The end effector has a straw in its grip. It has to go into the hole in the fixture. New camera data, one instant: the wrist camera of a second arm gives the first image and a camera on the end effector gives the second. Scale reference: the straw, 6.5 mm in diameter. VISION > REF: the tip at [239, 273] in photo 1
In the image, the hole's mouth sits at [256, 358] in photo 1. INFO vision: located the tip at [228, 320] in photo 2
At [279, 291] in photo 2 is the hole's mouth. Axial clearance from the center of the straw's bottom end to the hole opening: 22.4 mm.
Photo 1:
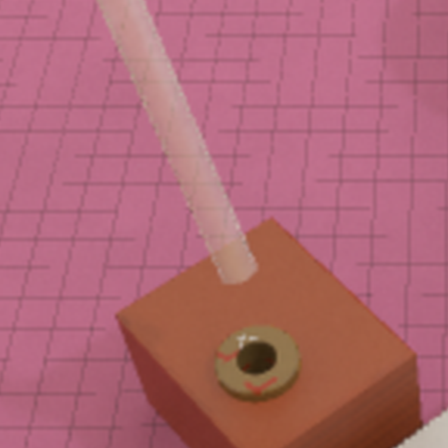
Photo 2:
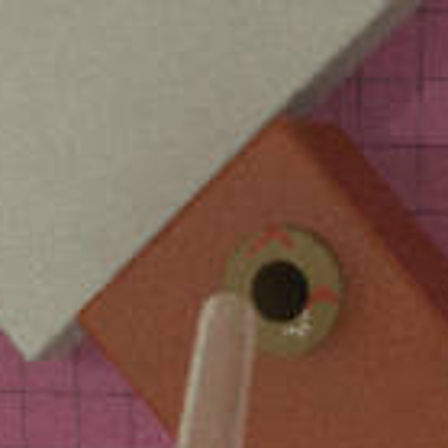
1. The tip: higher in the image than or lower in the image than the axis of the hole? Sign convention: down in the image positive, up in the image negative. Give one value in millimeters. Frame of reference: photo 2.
2.5
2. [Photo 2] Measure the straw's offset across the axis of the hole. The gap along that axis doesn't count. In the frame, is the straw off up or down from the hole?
down
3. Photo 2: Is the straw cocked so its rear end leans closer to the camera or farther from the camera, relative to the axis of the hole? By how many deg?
Closer, 12°
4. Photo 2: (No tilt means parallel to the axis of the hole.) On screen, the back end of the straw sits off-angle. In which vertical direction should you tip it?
Up
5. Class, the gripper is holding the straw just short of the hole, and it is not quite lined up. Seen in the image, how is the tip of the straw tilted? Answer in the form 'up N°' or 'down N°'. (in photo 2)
up 18°
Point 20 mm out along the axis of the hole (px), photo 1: [240, 293]
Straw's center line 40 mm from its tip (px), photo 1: [151, 72]
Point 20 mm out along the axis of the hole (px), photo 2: [233, 296]
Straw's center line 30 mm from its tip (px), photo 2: [214, 417]
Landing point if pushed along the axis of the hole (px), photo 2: [280, 312]
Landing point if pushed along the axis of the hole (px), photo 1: [257, 347]
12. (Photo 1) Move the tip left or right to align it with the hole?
Left
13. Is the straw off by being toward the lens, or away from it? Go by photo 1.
Away from the lens, 2.5 mm.
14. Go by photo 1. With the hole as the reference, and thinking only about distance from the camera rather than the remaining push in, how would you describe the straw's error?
Further from the camera than the target
